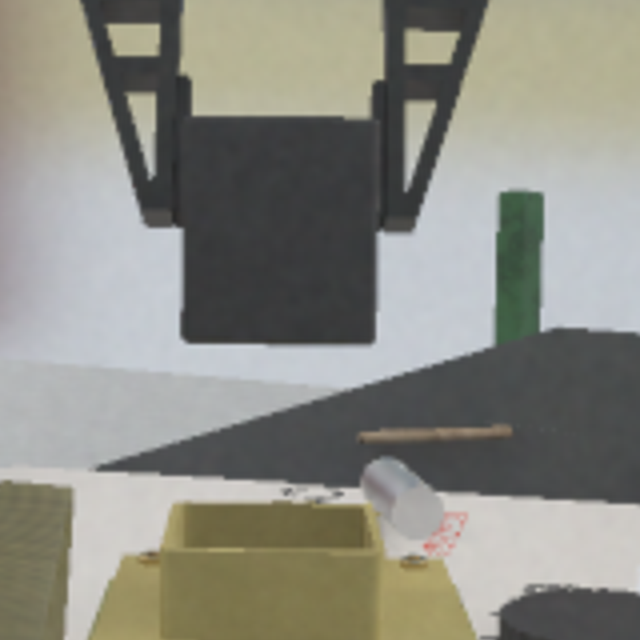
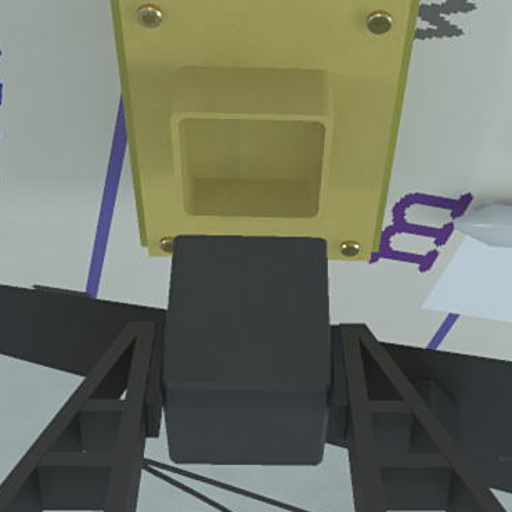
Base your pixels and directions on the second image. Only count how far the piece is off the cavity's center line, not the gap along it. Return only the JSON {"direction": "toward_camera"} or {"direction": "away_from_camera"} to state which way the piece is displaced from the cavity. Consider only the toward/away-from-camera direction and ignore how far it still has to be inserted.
{"direction": "toward_camera"}

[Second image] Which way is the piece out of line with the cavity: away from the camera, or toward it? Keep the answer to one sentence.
It is out of line toward the camera.

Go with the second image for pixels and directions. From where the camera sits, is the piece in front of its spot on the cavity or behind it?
in front
